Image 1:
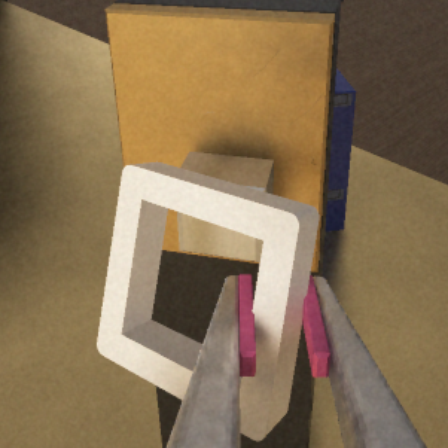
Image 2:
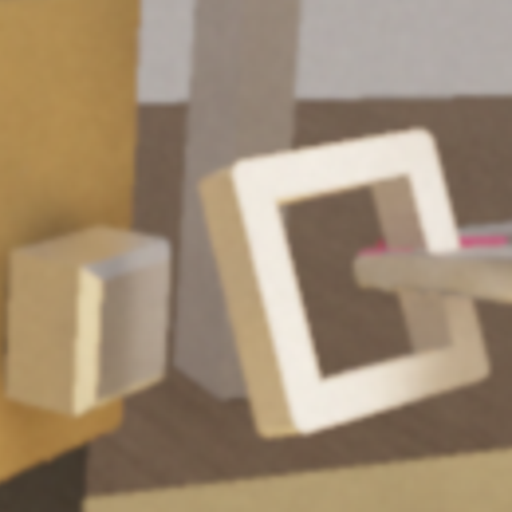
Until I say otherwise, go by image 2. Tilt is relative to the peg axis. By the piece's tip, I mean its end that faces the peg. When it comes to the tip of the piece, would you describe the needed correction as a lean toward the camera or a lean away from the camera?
Toward
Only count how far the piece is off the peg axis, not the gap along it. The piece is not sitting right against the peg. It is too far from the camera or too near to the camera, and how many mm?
Too far from the camera, by 2.7 mm.
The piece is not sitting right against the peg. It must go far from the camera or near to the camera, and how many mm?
Near to the camera, by 2.7 mm.
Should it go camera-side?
Yes.
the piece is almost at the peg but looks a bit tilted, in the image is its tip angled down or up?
its tip is angled down.
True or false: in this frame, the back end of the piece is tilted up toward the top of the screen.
True
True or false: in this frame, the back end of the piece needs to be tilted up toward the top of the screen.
False
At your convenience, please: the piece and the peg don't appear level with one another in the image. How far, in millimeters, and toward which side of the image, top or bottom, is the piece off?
Toward the top, 12.3 mm
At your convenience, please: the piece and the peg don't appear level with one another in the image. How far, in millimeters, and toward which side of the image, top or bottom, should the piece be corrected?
Toward the bottom, 12.3 mm
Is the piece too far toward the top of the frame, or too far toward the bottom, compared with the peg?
Too far toward the top
